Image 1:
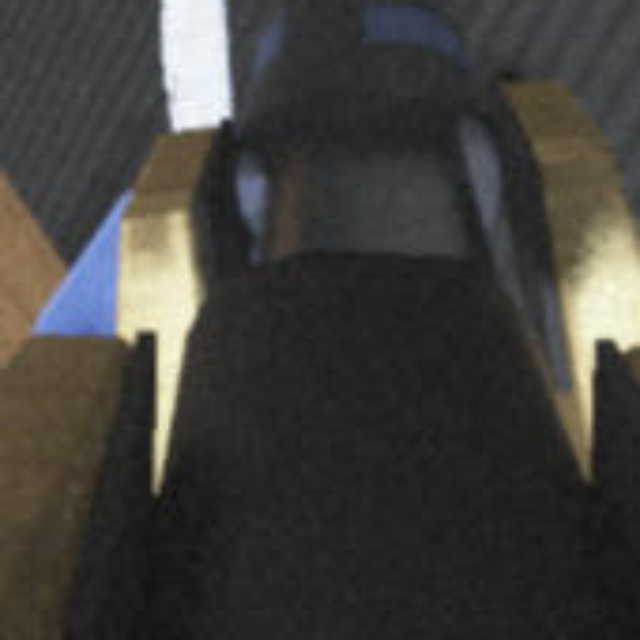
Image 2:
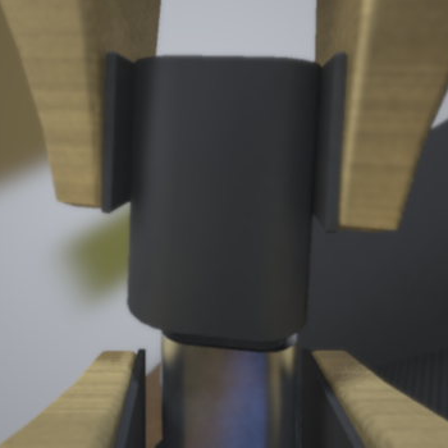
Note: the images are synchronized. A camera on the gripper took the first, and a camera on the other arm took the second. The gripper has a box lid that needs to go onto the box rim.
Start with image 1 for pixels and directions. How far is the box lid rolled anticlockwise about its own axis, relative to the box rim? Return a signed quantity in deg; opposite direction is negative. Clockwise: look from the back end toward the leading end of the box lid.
3.1

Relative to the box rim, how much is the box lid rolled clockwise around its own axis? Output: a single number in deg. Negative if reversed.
-3.1

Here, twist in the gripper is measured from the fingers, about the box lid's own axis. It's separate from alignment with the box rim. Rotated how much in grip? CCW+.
+3.1°

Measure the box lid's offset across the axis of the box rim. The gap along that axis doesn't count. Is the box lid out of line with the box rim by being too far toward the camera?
No

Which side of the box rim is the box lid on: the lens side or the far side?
the far side

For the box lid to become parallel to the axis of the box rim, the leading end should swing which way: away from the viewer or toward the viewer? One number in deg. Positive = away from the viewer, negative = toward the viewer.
-0.3

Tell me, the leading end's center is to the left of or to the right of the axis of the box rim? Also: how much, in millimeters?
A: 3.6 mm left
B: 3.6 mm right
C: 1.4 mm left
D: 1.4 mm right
C

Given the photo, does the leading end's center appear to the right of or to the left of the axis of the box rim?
Left
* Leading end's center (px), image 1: x=356, y=366
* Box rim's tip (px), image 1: x=377, y=322
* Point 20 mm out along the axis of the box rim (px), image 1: x=393, y=586
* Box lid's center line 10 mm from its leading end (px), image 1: x=368, y=487
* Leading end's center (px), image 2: x=215, y=304
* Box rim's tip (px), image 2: x=226, y=326
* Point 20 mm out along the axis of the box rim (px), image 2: x=226, y=165
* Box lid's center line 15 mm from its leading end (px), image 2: x=220, y=182
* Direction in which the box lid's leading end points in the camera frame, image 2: [-0.04, 1.00, 0.05]
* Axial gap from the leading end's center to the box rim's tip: 3.1 mm
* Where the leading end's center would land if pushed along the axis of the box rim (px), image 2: x=215, y=329
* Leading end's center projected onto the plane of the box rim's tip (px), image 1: x=355, y=336

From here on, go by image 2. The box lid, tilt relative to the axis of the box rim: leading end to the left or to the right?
Left

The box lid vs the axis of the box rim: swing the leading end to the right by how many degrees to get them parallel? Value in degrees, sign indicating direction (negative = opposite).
2.7

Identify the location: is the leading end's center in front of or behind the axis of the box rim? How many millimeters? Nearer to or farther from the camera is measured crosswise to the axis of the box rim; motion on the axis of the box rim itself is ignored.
0.8 mm in front
